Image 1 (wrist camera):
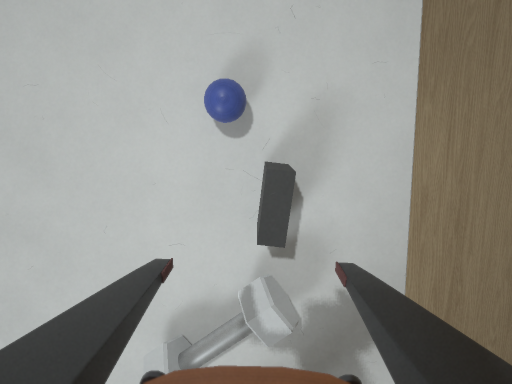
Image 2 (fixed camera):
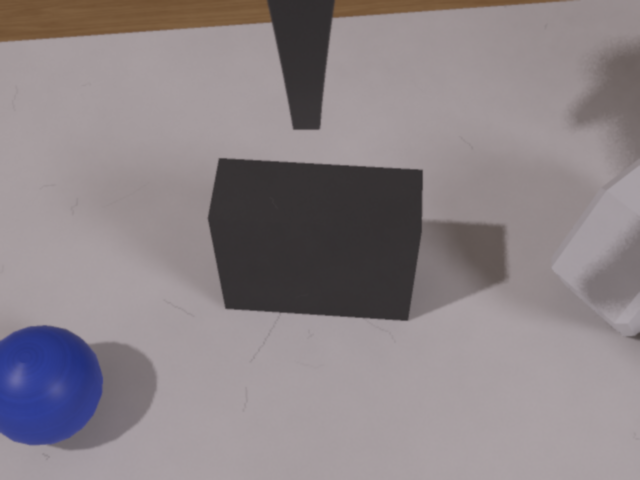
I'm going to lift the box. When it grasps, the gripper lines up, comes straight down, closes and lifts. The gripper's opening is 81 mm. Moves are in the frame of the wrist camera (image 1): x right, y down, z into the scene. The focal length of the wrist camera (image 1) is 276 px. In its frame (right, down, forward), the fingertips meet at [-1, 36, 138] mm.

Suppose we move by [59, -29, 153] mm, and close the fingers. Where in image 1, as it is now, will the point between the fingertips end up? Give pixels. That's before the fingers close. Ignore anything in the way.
[310, 198]

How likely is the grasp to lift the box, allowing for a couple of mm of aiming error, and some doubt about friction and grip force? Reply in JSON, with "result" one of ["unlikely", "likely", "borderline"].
{"result": "unlikely"}

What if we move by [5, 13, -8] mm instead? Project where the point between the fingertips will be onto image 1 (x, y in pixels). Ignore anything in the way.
[264, 296]

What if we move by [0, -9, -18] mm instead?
[254, 254]
